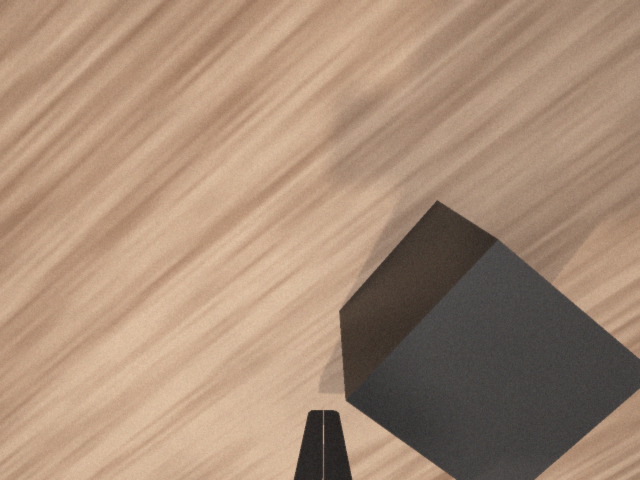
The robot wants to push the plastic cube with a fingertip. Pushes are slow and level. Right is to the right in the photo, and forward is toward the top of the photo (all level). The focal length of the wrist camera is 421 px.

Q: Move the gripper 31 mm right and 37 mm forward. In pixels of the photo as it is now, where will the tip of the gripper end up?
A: [431, 304]

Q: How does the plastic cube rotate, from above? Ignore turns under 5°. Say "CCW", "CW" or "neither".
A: CW

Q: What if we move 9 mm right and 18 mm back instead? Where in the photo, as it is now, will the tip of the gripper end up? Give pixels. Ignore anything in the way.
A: [352, 461]
